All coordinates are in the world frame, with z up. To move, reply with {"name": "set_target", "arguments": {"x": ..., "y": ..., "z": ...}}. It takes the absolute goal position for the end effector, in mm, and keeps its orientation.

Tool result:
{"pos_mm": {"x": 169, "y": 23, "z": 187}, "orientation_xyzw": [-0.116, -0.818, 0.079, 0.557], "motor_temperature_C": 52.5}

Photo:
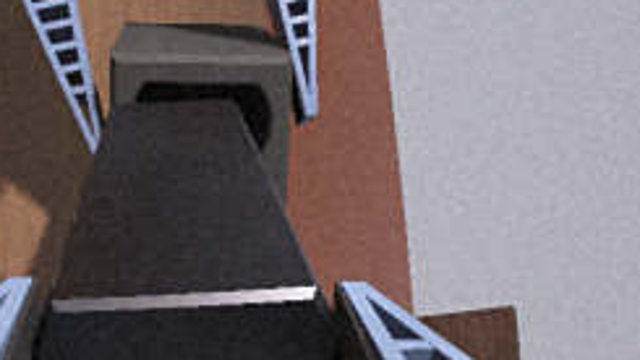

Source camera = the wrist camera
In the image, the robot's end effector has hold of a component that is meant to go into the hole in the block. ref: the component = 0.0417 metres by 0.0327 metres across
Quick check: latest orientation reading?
[-0.116, -0.818, 0.079, 0.557]

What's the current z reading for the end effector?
187
